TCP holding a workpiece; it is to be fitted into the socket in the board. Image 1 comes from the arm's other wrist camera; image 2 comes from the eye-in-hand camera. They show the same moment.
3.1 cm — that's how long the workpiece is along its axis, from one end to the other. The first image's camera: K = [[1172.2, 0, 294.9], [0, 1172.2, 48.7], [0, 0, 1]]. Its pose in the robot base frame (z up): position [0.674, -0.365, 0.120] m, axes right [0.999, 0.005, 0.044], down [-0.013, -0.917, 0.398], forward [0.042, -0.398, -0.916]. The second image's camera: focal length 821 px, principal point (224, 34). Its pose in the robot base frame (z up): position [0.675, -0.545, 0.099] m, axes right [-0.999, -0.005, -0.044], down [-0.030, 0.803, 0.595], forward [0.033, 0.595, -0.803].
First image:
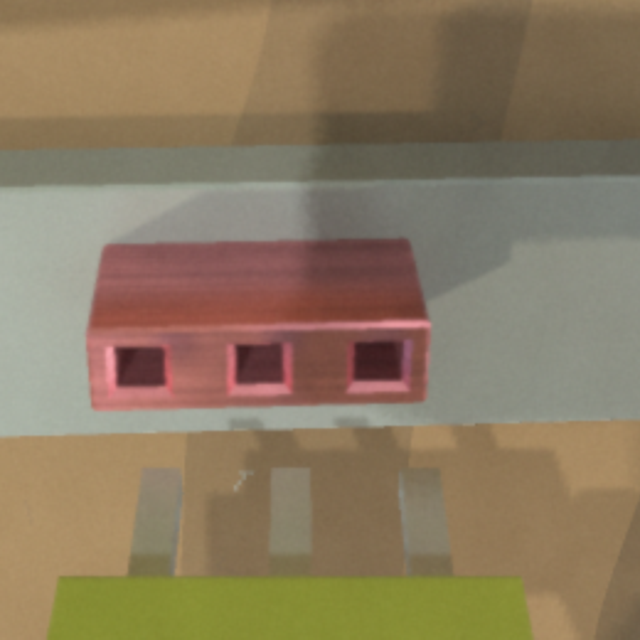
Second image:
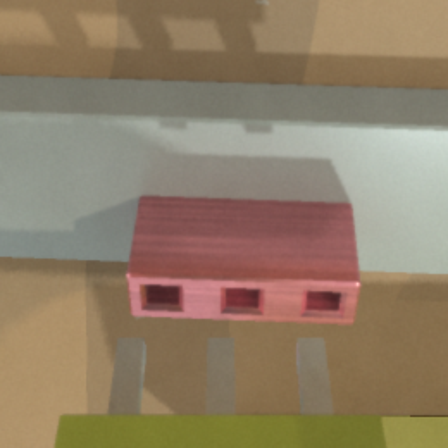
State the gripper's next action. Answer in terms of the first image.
Tilt the workpiece's rear end 2.7° right and 6.5° closer to the camera, pivoting on its leading end. Shift the workpiece 2.6 mm left and 4.6 mm closer to the camera. Then slide it straight in.
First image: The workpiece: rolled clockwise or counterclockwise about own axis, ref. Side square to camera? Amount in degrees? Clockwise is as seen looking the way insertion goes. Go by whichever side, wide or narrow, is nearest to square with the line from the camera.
0.3° counterclockwise
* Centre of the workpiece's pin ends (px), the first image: (290, 480)
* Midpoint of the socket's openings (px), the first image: (259, 369)
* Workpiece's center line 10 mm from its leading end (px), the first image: (290, 575)
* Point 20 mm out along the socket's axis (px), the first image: (263, 522)
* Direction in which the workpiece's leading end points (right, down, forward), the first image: [0.00, -0.50, 0.87]
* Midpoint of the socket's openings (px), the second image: (242, 301)
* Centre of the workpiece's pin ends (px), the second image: (220, 347)
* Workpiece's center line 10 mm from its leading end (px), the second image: (220, 413)
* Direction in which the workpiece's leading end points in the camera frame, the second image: [0.00, -0.50, 0.87]
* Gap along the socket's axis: 10.6 mm
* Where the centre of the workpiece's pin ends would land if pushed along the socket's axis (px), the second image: (224, 281)
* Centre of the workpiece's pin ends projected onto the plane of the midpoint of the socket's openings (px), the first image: (286, 404)
